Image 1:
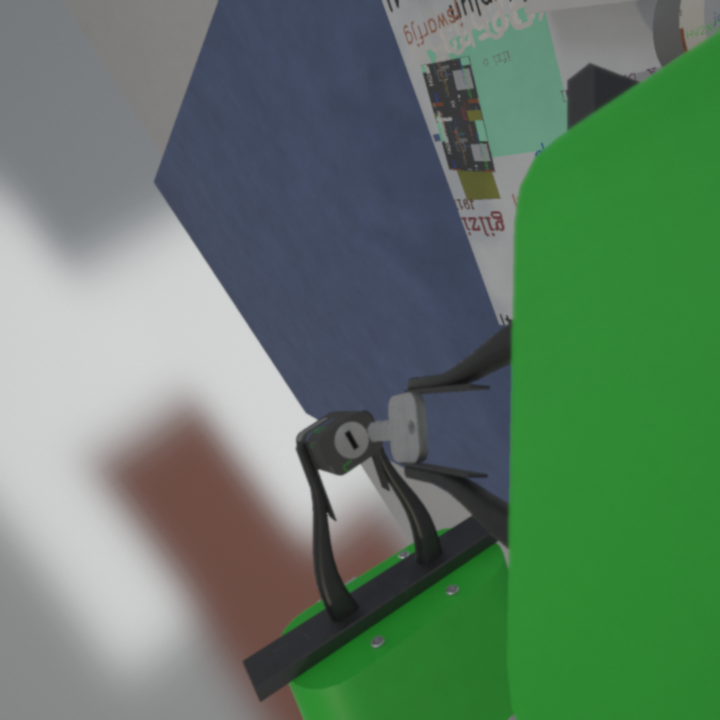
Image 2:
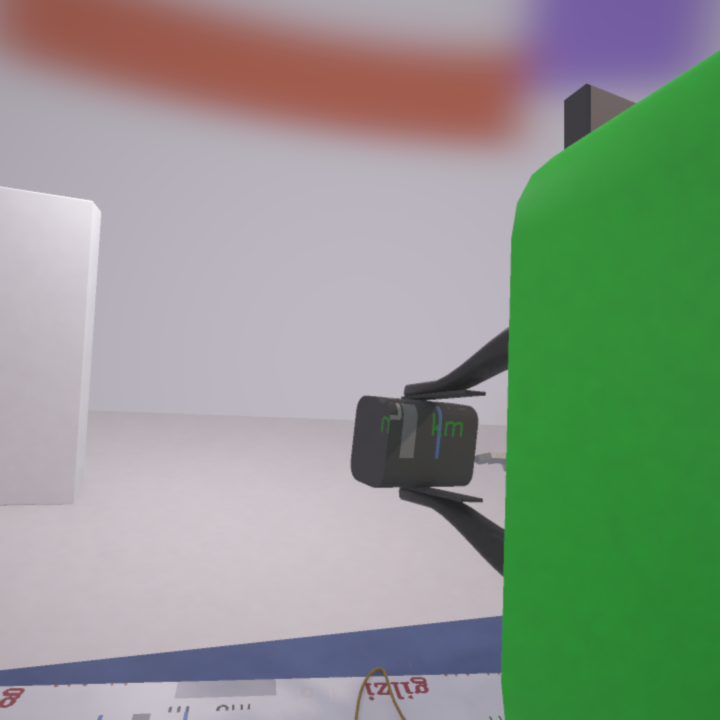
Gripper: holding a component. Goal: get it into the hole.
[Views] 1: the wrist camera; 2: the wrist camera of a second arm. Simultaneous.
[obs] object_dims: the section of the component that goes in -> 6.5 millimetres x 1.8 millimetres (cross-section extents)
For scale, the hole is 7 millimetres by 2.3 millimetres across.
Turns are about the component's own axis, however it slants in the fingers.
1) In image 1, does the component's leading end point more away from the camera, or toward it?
Away

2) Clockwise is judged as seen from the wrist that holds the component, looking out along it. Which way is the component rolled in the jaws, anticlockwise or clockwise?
Anticlockwise

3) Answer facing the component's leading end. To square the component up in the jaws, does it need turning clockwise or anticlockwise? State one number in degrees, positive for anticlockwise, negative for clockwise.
6
